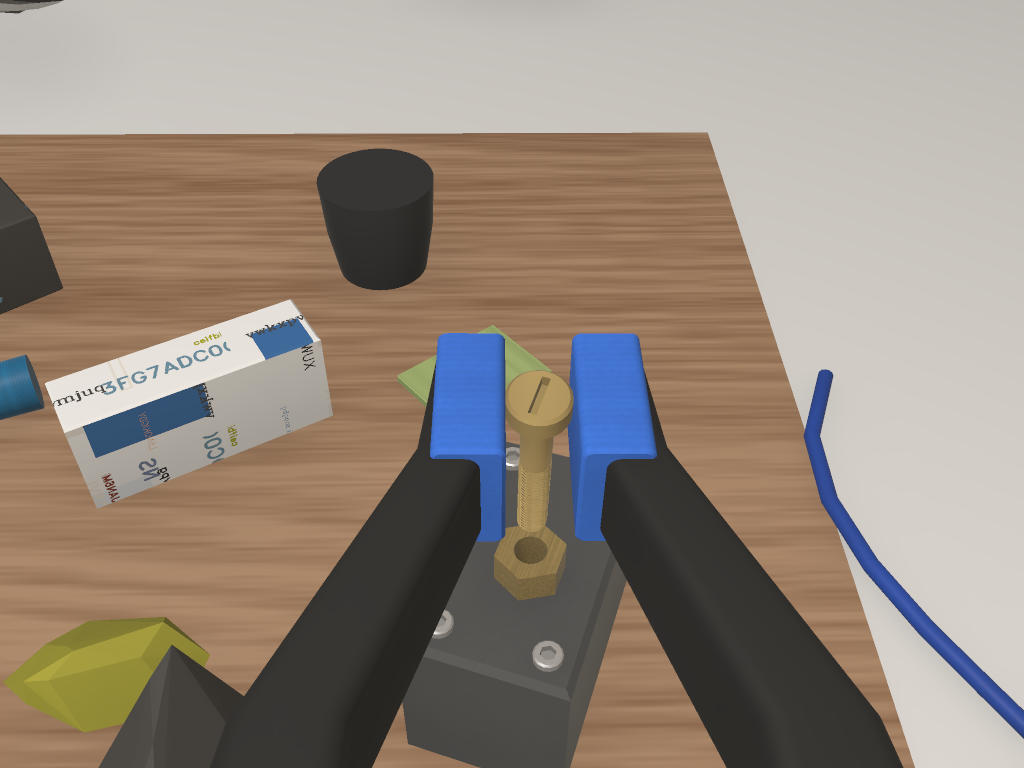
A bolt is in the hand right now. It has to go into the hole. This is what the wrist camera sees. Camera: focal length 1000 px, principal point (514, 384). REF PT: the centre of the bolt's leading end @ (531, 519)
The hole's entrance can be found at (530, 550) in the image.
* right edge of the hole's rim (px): (547, 550)
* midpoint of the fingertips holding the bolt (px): (537, 379)
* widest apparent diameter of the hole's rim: 34 px
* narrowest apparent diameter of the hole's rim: 27 px
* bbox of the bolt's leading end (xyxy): [517, 506, 546, 532]
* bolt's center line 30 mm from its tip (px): (538, 414)
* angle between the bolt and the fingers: 80.2 degrees
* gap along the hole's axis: 7.8 mm
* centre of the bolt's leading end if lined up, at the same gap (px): (531, 521)
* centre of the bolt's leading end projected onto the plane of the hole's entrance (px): (530, 548)
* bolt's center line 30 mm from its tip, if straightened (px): (536, 387)
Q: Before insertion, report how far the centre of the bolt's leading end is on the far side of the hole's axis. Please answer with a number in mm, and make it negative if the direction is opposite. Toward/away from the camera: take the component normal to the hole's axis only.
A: 0.3
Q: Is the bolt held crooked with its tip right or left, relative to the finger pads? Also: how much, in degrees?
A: left, 0.2 degrees
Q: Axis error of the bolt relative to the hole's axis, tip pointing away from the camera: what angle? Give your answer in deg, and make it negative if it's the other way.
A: 9.8
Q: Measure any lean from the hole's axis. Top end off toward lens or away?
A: toward
